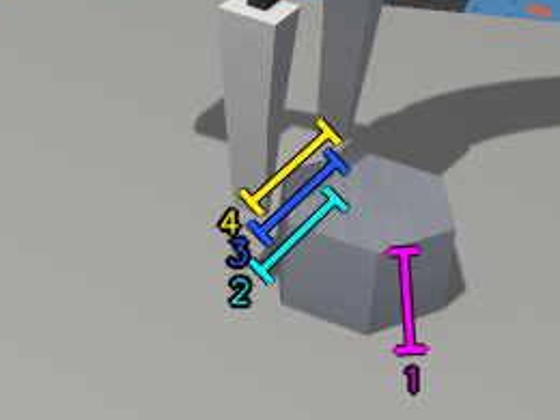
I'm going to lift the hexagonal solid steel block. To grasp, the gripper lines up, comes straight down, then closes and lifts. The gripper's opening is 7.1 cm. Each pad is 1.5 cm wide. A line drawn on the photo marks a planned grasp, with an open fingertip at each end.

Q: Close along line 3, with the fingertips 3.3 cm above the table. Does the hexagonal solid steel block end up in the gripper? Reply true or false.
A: false
